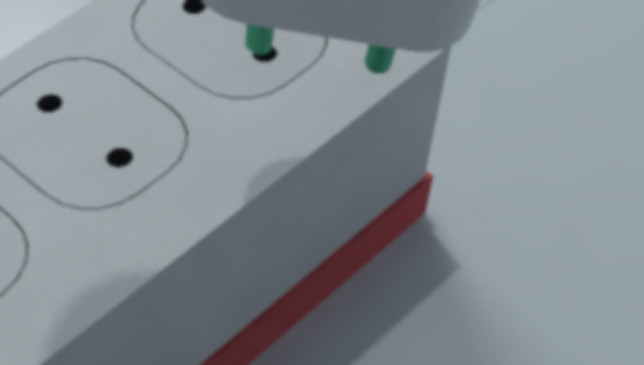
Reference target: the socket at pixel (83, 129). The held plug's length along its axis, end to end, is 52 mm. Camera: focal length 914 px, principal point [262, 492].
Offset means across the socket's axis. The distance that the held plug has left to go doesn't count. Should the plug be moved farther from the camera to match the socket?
Yes

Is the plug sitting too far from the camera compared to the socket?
No

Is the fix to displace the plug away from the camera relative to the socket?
Yes

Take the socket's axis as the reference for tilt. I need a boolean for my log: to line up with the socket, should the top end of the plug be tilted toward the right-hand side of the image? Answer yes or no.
no

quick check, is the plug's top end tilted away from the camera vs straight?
no

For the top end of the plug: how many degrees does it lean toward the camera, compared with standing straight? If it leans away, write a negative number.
+9.8°

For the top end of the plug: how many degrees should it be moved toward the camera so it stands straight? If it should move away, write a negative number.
-9.8°

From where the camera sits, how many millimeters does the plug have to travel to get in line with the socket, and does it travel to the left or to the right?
40.0 mm, to the left

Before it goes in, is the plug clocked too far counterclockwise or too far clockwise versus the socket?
counterclockwise

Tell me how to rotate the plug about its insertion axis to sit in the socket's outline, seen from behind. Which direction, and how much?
Clockwise, 38.5 degrees
